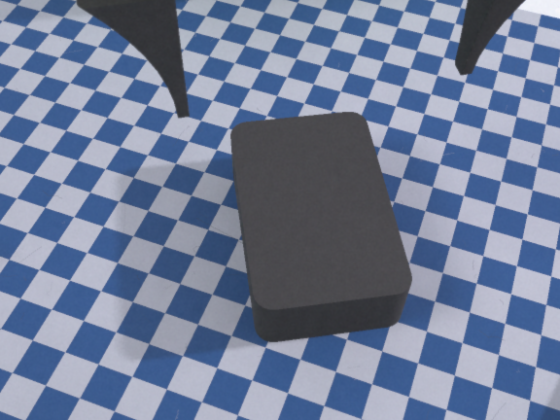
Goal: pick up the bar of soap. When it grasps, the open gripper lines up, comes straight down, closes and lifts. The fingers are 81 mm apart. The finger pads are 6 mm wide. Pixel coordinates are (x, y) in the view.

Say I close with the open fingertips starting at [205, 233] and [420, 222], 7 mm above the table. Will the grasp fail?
No
